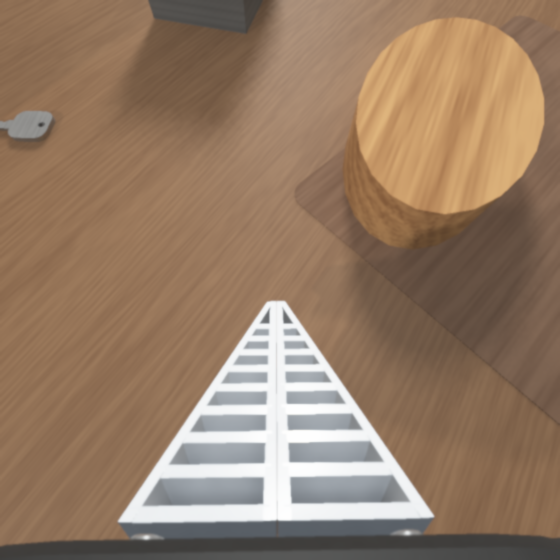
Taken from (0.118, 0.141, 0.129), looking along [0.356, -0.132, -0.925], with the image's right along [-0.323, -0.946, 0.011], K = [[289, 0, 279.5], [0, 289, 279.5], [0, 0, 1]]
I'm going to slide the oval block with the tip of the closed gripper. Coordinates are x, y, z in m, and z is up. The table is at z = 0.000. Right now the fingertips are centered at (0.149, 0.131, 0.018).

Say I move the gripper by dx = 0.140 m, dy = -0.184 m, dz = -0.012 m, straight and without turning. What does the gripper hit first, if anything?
The oval block
